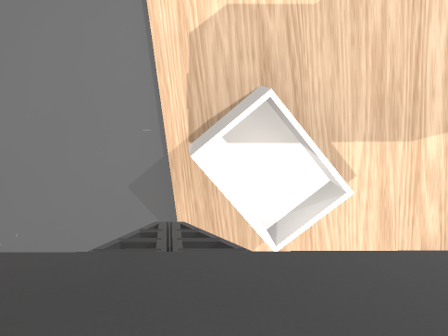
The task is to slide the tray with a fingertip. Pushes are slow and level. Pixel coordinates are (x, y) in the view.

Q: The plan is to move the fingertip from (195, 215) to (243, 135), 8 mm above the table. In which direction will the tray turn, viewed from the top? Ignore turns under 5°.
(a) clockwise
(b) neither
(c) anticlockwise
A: a
